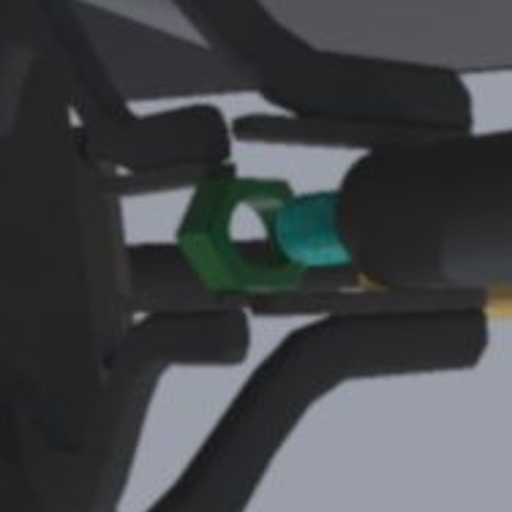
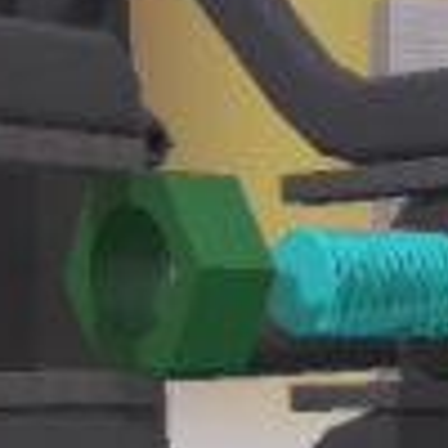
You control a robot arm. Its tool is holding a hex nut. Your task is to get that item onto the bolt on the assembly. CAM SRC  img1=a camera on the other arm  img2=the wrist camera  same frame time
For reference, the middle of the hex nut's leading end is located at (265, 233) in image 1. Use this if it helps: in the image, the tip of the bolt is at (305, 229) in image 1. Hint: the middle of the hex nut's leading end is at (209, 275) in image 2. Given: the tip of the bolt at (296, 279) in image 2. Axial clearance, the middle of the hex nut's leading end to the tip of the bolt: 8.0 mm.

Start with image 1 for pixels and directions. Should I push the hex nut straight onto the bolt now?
Yes. It's lined up and straight, so slide it straight on.
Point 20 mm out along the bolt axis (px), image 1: (209, 239)
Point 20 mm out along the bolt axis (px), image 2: (63, 269)
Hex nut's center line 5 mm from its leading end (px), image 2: (151, 273)
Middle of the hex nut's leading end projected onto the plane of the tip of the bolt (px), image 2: (296, 279)
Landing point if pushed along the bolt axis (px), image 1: (305, 229)
